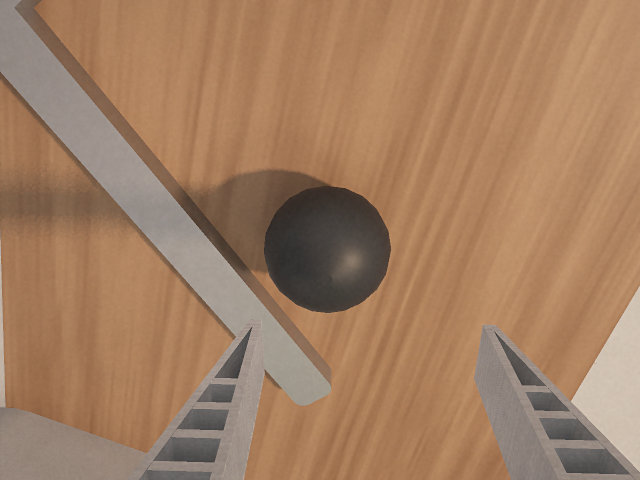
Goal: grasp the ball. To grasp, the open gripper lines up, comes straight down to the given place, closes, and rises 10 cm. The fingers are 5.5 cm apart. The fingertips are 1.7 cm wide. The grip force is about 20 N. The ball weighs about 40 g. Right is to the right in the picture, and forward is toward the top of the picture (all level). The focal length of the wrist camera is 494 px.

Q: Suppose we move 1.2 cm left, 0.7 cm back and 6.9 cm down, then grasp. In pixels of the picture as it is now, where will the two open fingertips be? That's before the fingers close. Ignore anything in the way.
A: (257, 253) and (398, 255)

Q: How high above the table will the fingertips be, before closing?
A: 3.1 cm

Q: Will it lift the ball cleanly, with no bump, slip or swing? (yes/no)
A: yes

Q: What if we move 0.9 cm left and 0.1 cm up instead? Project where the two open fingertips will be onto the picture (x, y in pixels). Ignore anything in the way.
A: (226, 348) and (441, 353)
